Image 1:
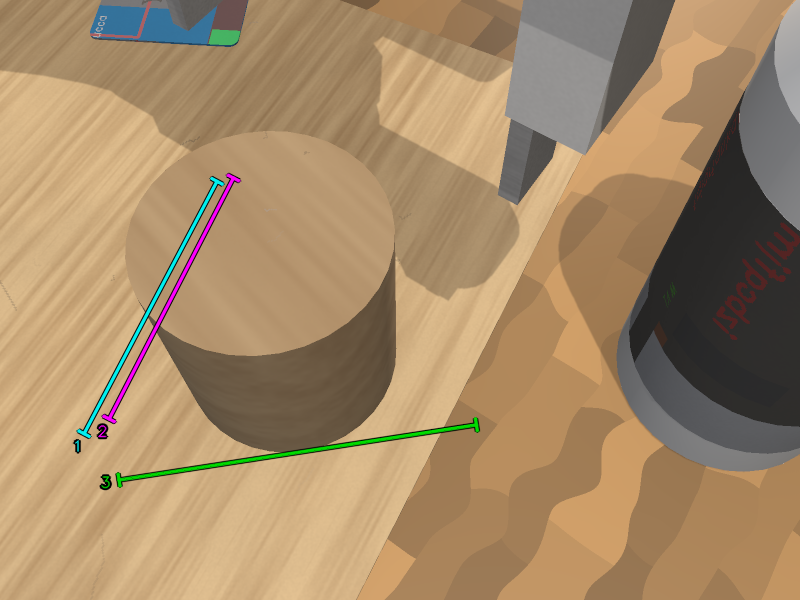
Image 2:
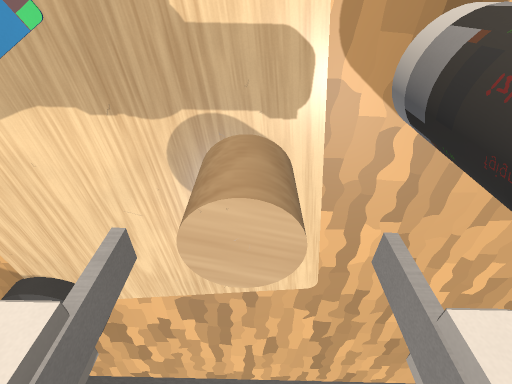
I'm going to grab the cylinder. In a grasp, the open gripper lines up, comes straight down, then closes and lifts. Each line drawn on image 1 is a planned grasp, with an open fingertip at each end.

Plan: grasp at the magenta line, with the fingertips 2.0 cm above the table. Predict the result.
It slips out as the fingers close.
